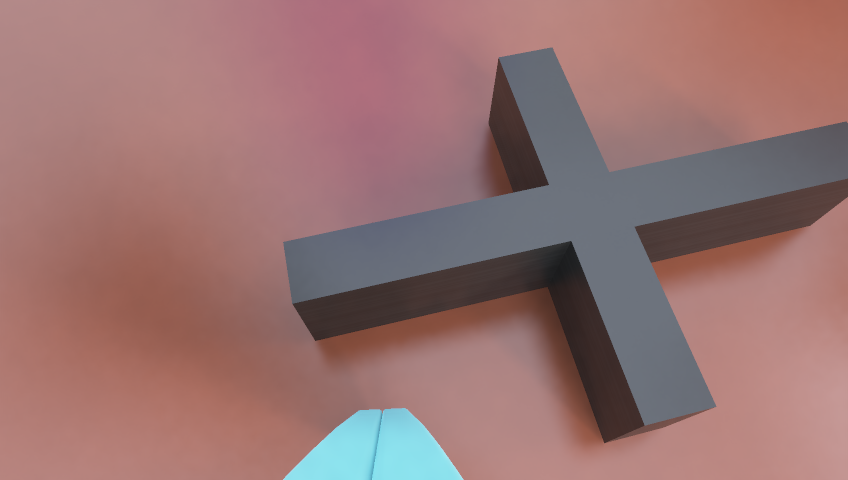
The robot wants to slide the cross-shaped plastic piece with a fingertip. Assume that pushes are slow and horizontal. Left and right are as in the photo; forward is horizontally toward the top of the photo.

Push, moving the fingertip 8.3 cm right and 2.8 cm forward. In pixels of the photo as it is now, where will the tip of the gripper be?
(689, 329)

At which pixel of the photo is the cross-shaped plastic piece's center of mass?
(576, 232)

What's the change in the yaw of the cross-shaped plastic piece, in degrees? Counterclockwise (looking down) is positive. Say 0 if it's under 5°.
32
